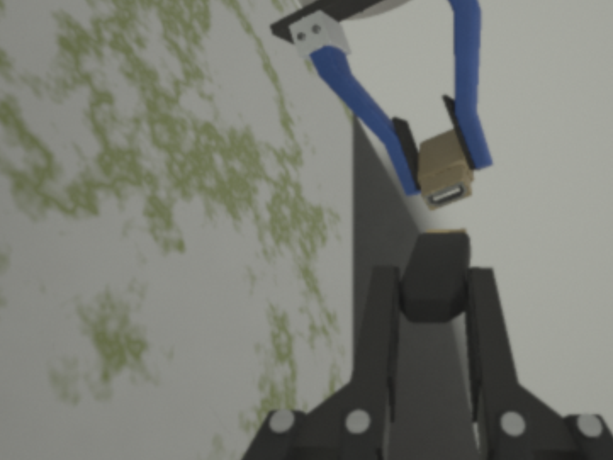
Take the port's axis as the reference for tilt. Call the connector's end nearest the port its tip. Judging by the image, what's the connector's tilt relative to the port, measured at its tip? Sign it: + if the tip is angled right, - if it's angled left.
6.8°

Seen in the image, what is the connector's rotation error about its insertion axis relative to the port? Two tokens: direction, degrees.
clockwise 20.0

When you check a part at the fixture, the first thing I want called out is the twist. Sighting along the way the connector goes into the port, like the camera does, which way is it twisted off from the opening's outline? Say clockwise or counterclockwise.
clockwise

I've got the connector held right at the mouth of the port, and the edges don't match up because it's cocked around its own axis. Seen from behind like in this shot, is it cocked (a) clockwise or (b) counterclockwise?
a

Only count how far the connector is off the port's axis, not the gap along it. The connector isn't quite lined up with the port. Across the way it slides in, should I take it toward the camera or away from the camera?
away

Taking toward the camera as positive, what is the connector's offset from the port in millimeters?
2.0 mm

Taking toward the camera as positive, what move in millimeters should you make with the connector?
-2.0 mm

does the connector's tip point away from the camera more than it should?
yes

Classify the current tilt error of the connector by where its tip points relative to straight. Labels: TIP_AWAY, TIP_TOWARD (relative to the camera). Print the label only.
TIP_AWAY

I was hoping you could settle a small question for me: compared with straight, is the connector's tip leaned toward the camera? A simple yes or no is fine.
No
